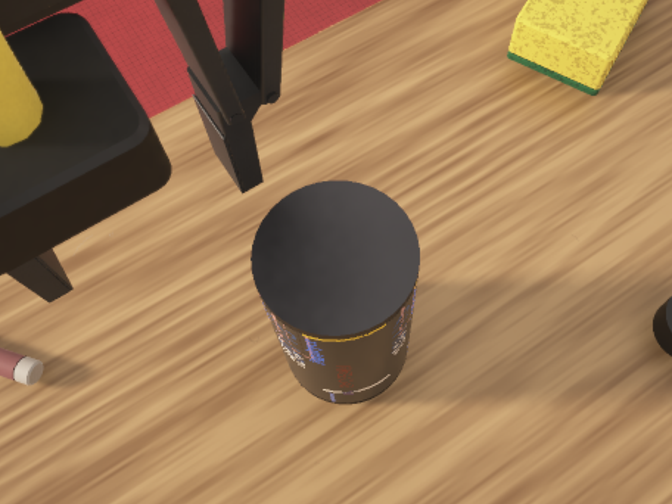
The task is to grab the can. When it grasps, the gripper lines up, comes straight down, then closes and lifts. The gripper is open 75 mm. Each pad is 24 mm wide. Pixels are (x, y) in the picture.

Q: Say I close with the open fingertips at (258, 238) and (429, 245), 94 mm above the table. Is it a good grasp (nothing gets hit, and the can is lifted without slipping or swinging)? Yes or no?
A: Yes
